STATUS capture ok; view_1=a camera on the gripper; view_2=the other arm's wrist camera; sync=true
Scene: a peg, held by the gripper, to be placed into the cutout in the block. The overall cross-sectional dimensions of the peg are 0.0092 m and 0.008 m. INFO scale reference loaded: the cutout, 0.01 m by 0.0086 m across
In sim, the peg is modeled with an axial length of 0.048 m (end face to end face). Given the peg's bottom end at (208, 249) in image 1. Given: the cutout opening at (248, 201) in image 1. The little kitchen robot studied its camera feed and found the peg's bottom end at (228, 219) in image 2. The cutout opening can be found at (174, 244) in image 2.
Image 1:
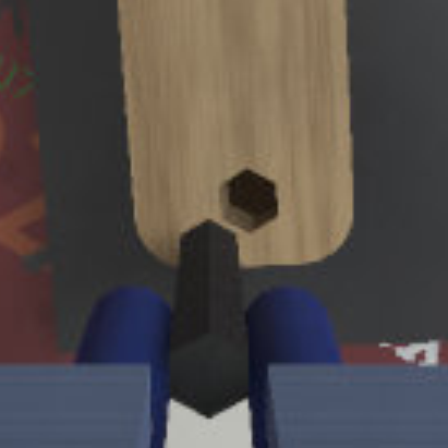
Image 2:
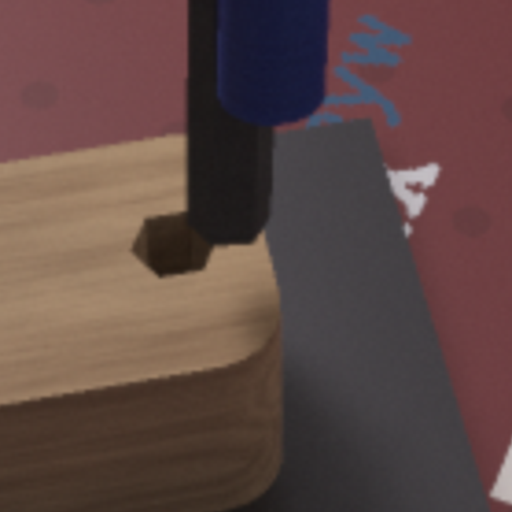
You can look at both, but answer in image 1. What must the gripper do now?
Tilt the peg's rear end 6° left and 3° up in the image, pivoting on its tip. Turn it 4° counterclockwise, as seen from its rear end. Shift the peg 5.0 mm right and 5.6 mm up in the image. Then push it straight in.
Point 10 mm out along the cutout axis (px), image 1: (243, 212)
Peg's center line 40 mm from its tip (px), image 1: (208, 347)
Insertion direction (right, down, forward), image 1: [0.11, -0.19, 0.98]
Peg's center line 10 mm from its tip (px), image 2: (229, 150)
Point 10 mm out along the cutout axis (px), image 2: (171, 186)
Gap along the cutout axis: 9.4 mm
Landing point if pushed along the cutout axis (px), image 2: (229, 273)
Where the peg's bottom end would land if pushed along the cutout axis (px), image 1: (215, 236)
